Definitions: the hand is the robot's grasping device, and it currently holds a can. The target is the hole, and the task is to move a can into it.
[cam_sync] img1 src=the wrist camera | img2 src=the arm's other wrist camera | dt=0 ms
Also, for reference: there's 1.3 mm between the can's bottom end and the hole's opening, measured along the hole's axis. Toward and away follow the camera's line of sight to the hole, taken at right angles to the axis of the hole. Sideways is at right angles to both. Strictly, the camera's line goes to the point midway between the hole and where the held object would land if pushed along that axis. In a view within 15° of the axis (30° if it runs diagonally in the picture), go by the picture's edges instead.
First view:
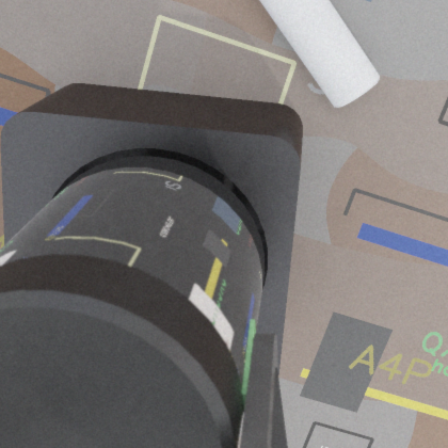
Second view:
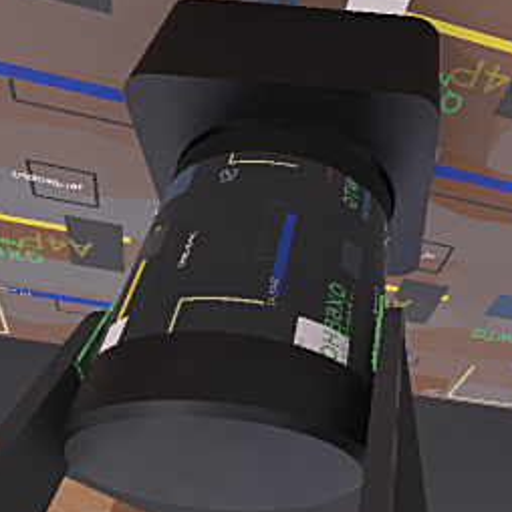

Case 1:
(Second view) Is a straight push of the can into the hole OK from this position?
Yes. It's lined up and straight, so guide it straight in.
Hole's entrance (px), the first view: (154, 256)
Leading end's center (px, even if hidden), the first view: (154, 259)
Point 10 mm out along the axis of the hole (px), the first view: (145, 273)
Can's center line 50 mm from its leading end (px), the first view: (99, 365)
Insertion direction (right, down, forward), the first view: [0.01, -0.29, 0.96]
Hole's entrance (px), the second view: (287, 197)
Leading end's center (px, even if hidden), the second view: (285, 199)
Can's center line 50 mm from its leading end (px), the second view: (248, 353)
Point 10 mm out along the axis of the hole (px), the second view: (281, 222)
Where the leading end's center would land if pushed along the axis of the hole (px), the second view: (286, 196)
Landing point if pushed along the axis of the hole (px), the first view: (155, 257)
